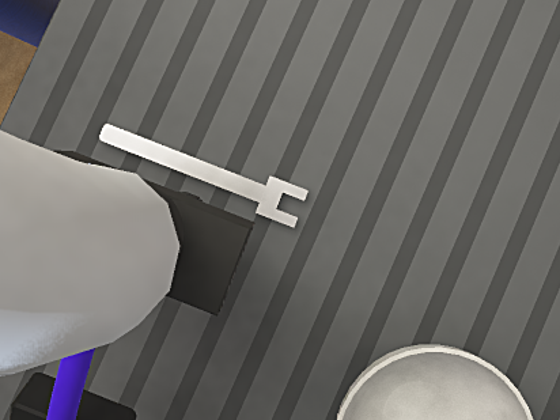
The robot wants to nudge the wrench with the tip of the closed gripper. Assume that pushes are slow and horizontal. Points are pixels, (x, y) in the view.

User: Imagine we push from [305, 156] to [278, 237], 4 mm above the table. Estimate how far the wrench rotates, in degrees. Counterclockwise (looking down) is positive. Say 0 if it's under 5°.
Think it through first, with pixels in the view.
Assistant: In the view, it goes mostly down.
The center of mass is at [211, 173].
The push's line passes right of the center of mass.
Pushing down, right of the center of mass, turns it clockwise.
Answer: -30
